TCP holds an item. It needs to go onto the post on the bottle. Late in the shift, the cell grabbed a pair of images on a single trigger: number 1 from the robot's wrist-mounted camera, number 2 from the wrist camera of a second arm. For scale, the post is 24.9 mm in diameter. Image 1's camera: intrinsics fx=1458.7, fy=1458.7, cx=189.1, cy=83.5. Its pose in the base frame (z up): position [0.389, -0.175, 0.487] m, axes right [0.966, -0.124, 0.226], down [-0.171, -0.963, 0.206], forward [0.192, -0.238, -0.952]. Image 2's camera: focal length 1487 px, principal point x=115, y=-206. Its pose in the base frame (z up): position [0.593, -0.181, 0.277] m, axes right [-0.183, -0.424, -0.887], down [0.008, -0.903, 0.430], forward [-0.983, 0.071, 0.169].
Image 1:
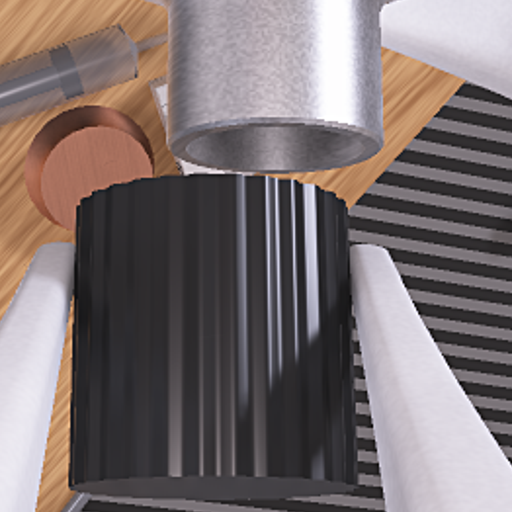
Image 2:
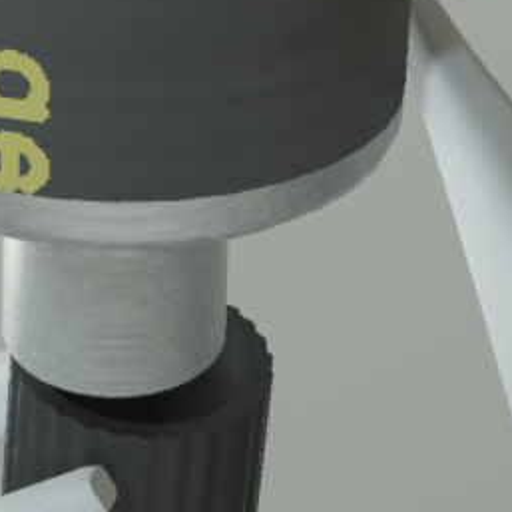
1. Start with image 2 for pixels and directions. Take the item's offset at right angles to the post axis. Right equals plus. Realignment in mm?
-3.3 mm
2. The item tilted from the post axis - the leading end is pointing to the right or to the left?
Right
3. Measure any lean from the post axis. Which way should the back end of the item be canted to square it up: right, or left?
It should be canted right.
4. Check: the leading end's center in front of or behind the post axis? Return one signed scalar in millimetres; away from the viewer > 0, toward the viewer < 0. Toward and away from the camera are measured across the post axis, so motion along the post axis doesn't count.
6.5
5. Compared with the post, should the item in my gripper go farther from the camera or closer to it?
It should go closer to the camera.
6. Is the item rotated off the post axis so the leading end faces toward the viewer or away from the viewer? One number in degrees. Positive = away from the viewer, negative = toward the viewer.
-1
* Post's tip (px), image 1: x=274, y=149
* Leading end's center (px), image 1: x=211, y=211
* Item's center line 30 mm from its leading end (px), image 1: x=213, y=483
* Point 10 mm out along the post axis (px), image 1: x=275, y=235
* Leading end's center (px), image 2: x=142, y=350
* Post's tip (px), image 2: x=114, y=329
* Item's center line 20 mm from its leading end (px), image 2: x=129, y=494
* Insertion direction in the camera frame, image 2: [0.01, -0.97, -0.24]
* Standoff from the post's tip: 7.1 mm
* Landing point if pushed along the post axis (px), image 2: x=143, y=297
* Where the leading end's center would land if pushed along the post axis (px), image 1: x=212, y=151
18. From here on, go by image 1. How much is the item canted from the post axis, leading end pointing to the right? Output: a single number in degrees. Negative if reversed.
-1
